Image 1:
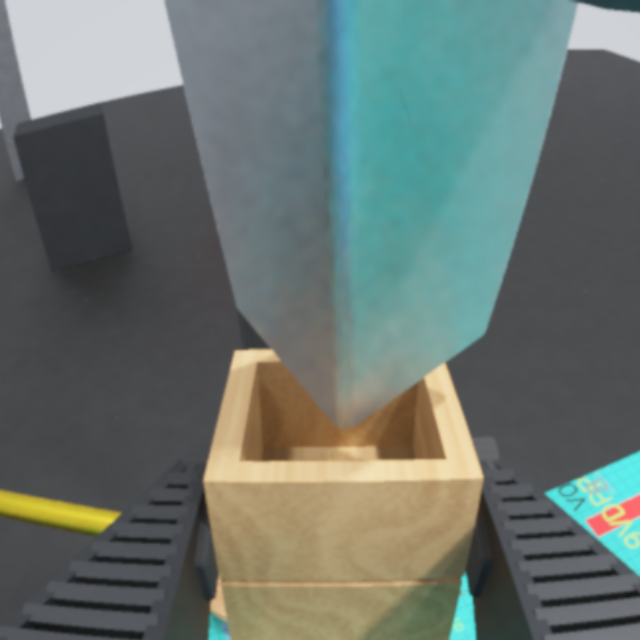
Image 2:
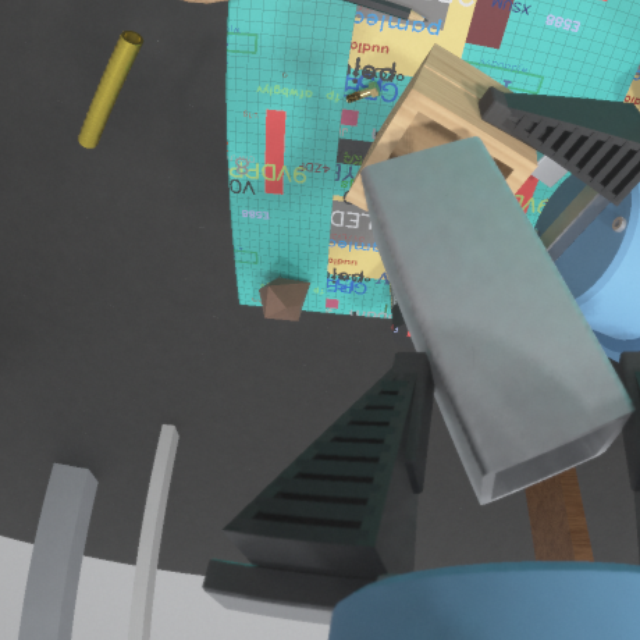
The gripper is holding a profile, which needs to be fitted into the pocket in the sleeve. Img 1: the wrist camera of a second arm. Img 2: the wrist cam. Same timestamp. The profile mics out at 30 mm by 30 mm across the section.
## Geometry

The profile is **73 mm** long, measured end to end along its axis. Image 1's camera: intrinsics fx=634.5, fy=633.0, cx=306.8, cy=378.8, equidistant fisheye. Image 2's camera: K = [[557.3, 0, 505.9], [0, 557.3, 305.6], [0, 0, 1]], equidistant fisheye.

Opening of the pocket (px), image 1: (340, 404)
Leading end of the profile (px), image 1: (360, 313)
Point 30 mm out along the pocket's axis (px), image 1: (341, 229)
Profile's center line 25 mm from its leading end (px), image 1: (362, 203)
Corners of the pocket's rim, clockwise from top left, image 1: (256, 361), (419, 360), (446, 459), (239, 461)
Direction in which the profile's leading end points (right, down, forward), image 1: [0.05, 0.48, 0.87]
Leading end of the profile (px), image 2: (425, 193)
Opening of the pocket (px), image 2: (437, 181)
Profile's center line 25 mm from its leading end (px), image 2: (460, 269)
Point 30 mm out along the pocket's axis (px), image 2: (423, 242)
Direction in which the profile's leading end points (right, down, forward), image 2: [-0.40, -0.80, 0.44]
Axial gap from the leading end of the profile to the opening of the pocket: 14.8 mm
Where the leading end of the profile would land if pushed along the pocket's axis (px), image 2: (431, 167)
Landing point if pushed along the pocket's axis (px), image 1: (358, 392)

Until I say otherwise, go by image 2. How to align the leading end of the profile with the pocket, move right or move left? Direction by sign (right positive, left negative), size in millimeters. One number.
+2.5

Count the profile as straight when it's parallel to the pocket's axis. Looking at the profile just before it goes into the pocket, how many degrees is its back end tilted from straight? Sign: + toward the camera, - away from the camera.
-13°

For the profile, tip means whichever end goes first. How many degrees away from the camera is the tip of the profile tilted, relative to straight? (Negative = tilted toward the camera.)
-13°

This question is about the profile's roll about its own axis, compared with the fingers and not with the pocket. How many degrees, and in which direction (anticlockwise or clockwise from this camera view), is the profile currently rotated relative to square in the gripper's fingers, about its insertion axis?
4°, clockwise

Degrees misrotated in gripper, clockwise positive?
+4°

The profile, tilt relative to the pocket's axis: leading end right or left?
Left

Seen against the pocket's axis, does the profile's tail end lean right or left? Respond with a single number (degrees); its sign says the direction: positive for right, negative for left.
+28

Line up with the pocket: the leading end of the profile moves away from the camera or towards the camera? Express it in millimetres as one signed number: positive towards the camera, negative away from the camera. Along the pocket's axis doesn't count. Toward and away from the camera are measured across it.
-4.2

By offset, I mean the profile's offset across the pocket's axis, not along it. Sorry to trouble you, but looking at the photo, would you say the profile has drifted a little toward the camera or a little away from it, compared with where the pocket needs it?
toward

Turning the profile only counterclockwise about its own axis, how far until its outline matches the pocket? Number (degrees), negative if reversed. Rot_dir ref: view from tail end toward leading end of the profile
-36

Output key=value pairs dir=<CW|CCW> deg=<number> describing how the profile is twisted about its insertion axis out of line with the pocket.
dir=CCW deg=36

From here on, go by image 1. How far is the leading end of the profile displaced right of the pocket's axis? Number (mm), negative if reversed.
+3.0

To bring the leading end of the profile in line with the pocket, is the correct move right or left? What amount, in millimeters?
Left, 3.0 mm
